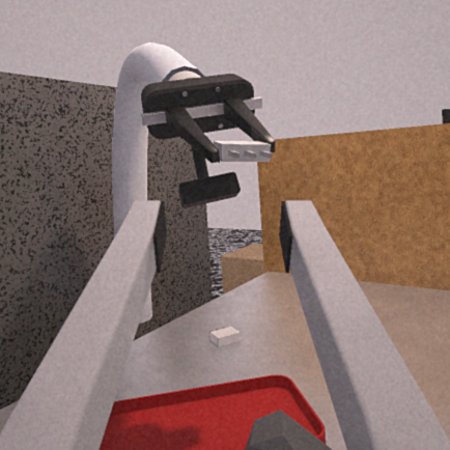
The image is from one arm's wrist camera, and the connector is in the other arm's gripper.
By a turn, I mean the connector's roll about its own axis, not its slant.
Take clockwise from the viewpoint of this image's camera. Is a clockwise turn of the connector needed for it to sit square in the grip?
no
